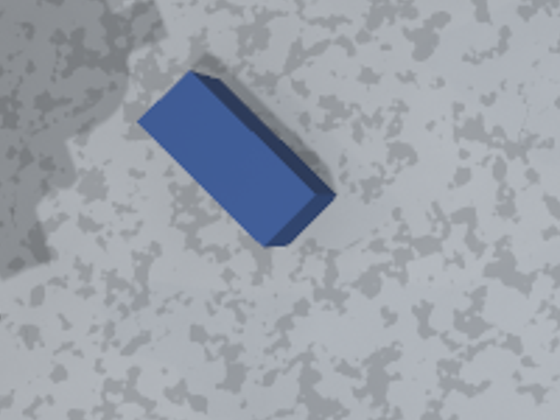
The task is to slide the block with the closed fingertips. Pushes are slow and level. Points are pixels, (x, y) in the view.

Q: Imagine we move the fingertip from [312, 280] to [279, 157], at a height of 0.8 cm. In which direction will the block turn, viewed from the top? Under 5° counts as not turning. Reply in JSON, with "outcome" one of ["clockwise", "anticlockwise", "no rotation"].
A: {"outcome": "anticlockwise"}
